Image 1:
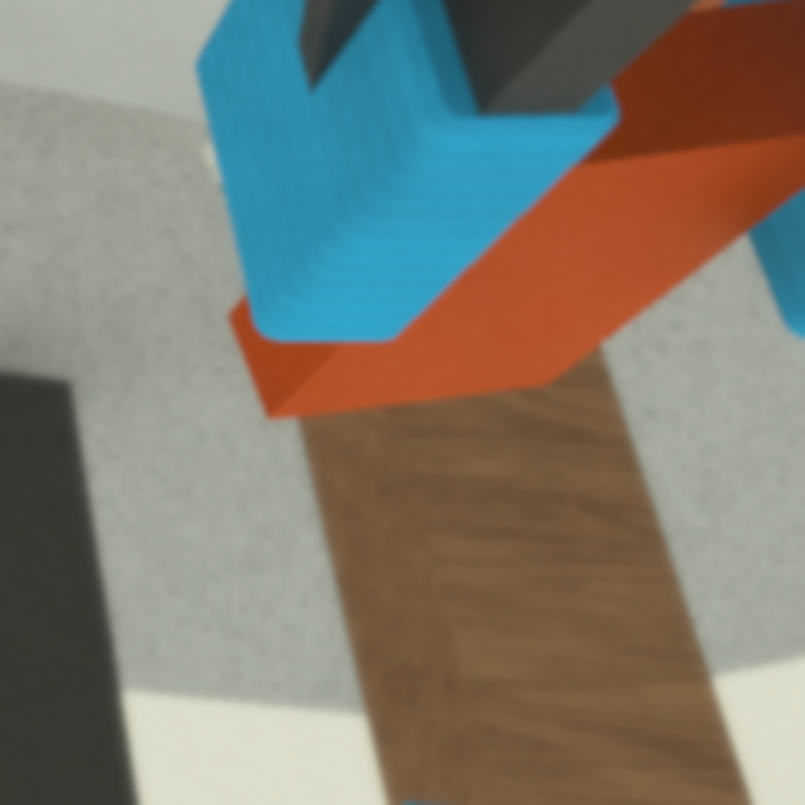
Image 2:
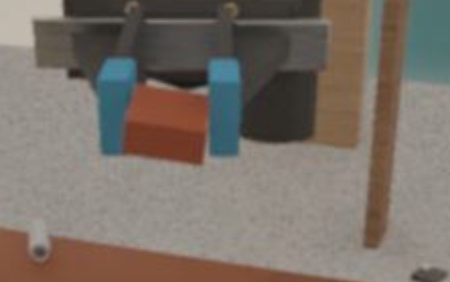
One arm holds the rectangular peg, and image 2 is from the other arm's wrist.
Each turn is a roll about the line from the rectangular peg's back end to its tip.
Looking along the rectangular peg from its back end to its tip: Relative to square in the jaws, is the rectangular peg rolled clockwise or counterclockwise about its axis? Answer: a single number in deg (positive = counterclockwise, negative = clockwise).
8

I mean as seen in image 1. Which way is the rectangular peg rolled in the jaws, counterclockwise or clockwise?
counterclockwise

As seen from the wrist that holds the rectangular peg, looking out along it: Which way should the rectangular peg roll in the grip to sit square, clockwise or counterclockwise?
clockwise

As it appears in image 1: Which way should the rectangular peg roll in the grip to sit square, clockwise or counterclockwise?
clockwise
